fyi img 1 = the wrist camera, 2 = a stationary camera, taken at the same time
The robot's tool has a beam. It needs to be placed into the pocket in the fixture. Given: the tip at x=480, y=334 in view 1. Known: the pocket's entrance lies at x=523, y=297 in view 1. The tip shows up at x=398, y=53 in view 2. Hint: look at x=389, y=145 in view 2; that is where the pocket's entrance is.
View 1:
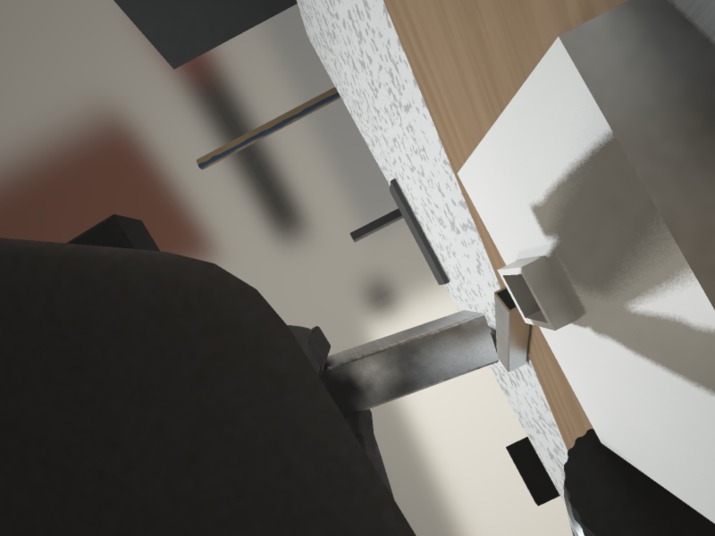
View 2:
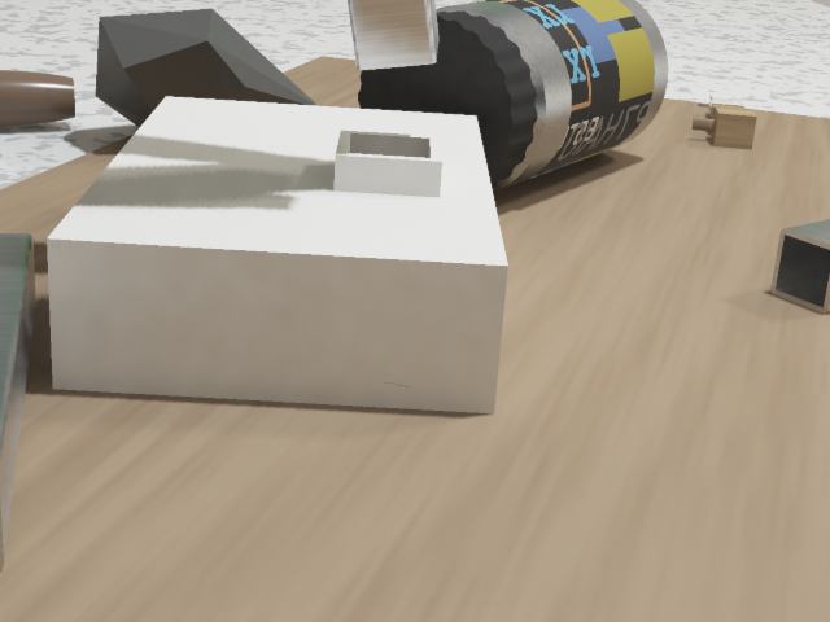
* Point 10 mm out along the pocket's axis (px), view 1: x=494, y=312
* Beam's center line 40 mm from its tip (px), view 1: x=358, y=377
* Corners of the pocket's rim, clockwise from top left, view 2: x=350, y=133, x=429, y=138, x=430, y=158, x=347, y=152
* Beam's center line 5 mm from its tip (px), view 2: x=395, y=28
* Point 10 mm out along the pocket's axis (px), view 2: x=392, y=93
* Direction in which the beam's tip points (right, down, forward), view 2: [0.11, 0.86, 0.50]
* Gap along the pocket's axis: 17.0 mm
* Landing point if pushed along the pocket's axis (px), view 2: x=393, y=140
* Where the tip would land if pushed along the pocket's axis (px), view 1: x=529, y=310

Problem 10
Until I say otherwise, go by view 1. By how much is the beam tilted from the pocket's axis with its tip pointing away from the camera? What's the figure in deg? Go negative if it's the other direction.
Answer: 12

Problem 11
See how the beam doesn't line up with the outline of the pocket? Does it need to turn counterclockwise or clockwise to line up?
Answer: counterclockwise

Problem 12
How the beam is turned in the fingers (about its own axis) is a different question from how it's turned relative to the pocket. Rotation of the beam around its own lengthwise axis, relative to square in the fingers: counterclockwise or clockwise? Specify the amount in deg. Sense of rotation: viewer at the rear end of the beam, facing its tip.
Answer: Clockwise, 2 deg

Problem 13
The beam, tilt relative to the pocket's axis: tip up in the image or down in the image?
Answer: Down

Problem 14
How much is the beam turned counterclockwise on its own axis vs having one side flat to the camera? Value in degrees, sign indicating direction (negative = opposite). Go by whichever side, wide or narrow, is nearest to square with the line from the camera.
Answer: -16

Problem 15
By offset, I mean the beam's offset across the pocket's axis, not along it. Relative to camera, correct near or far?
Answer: Near

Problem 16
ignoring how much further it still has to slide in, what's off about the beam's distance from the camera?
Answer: it's too far

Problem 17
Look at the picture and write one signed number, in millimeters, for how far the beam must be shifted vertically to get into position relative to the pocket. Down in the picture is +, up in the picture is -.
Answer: -4.1 mm

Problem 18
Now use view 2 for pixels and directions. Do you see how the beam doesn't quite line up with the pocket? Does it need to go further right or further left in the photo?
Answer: It needs to go further left.

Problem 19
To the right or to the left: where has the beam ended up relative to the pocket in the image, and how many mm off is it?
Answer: To the right, 0.7 mm

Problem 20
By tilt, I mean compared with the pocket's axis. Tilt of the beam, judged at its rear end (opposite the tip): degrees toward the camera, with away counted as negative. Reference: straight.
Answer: 9°
